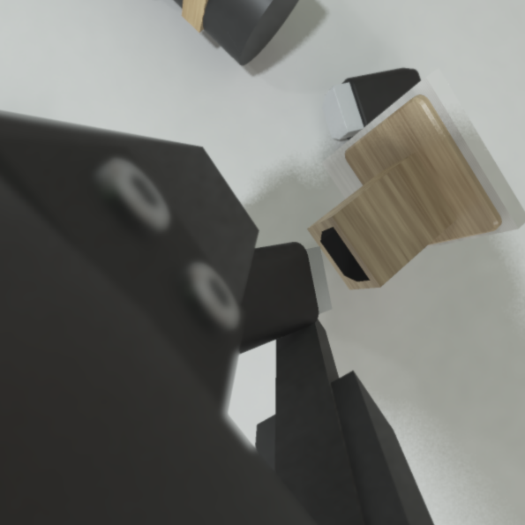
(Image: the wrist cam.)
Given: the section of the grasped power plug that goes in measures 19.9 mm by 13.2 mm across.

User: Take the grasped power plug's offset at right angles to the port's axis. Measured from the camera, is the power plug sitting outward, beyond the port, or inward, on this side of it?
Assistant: Outward
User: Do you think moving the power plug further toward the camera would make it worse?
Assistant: No
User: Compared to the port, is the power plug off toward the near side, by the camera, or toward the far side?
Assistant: Toward the far side, 4.9 mm.
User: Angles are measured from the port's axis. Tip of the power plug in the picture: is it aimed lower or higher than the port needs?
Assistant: lower
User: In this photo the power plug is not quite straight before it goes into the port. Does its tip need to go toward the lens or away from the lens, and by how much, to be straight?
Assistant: Toward the lens, 31°
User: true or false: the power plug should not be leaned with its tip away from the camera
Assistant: true
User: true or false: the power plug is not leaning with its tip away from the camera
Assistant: false
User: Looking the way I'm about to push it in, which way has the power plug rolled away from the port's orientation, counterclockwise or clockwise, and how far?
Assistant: Clockwise, 9°.
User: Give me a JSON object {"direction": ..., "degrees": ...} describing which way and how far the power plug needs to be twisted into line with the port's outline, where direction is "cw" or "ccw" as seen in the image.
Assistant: {"direction": "ccw", "degrees": 9}
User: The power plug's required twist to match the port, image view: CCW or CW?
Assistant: CCW
